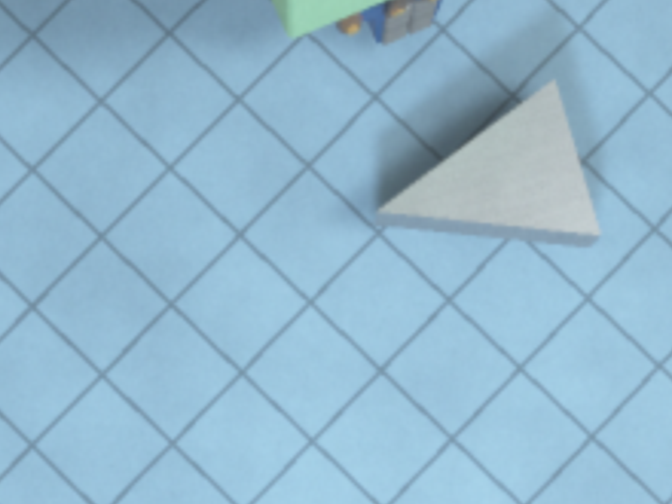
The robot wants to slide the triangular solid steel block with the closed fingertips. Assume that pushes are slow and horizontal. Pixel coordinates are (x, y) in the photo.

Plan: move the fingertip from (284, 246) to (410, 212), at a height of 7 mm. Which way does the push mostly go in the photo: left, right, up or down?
right

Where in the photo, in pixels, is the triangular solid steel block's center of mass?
(507, 182)

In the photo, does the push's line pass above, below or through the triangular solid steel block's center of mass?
Through it

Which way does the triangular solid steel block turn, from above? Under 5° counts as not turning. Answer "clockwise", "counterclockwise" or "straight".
straight
